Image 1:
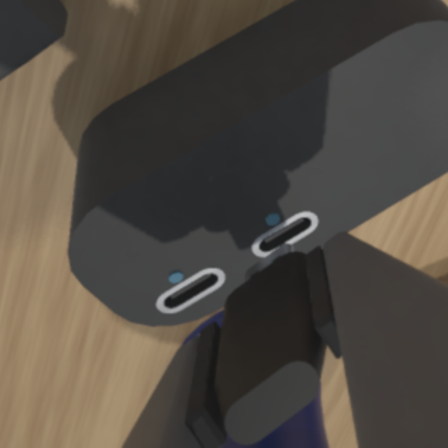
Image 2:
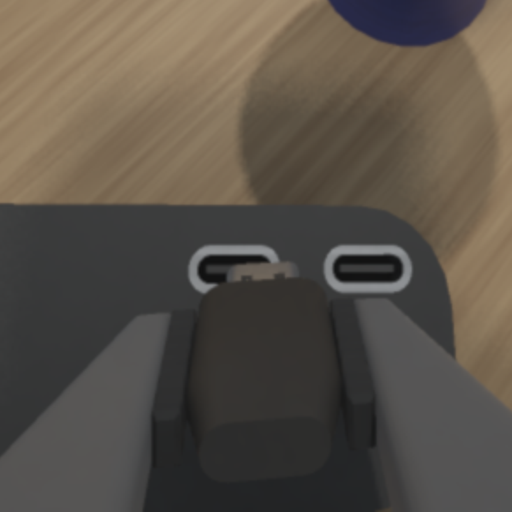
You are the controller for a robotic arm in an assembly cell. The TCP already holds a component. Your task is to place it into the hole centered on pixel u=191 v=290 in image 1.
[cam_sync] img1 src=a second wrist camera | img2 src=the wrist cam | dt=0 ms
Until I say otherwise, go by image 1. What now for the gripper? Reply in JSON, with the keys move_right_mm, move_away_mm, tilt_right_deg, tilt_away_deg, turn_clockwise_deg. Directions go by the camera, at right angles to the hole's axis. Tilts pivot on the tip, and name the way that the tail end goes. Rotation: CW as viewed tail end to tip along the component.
{"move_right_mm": -12.0, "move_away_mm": 5.3, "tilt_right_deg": 8, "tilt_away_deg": 26, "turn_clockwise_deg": 4}

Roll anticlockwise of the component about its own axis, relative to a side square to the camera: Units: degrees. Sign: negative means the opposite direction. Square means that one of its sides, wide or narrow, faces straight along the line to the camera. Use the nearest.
32

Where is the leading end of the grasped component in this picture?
[270, 262]

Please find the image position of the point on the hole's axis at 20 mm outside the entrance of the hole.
[206, 437]

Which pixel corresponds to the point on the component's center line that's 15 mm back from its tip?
[271, 324]

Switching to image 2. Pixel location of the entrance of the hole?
[368, 268]

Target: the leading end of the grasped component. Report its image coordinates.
[263, 273]

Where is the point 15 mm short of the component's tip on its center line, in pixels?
[264, 351]

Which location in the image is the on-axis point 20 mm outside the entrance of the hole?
[404, 264]

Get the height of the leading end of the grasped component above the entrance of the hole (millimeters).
3.4 mm

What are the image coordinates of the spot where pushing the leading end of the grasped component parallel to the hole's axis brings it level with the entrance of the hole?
[261, 273]

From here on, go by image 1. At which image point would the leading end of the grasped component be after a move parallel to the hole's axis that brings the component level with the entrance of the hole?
[265, 243]

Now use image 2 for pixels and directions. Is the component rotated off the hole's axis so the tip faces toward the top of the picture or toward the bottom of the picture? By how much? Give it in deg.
Up, 27°
